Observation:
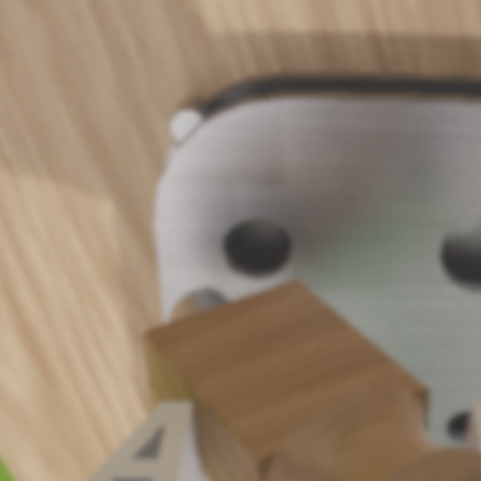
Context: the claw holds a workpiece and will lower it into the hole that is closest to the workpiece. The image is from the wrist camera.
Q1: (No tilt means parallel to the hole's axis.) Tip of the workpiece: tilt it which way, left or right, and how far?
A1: 33° to the right
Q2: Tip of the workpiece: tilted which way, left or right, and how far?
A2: 33° to the left
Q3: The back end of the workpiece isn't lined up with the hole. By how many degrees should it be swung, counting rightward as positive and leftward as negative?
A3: -33°
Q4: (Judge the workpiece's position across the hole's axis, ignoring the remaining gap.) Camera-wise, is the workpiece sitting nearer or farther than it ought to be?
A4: farther
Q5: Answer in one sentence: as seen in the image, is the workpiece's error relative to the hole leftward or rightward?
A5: Its error is leftward.
